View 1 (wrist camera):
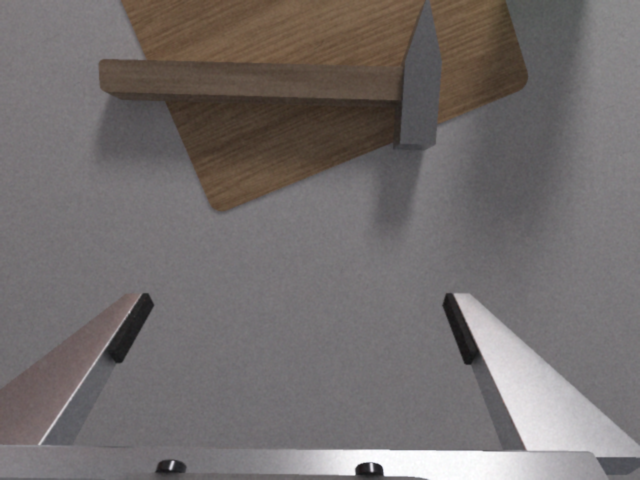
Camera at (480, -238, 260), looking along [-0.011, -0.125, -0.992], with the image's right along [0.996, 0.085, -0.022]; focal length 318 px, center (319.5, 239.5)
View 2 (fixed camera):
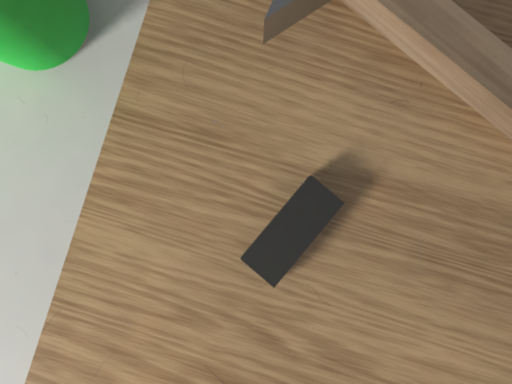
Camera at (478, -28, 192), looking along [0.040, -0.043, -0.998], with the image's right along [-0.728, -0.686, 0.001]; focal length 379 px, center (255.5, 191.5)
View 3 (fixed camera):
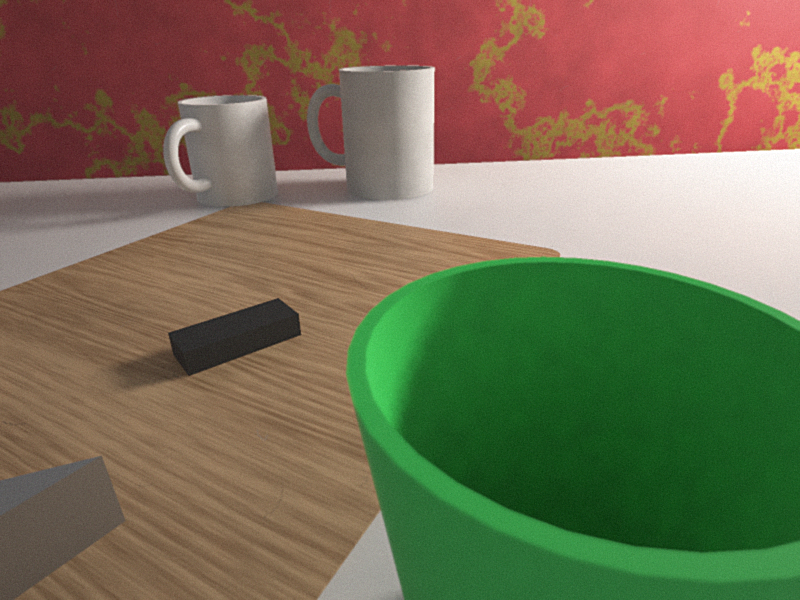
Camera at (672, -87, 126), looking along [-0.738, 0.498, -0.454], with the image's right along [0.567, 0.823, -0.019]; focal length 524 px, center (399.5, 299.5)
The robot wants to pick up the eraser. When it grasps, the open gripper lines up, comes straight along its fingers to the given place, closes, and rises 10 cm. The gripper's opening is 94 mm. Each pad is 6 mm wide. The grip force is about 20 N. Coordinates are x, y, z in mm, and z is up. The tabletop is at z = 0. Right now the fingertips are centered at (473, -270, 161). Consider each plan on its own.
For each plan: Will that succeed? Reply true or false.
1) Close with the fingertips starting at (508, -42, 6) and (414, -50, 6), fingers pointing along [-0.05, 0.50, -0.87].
true
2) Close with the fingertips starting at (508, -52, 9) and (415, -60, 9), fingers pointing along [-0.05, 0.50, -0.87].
true
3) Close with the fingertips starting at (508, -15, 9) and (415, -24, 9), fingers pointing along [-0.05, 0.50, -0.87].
true
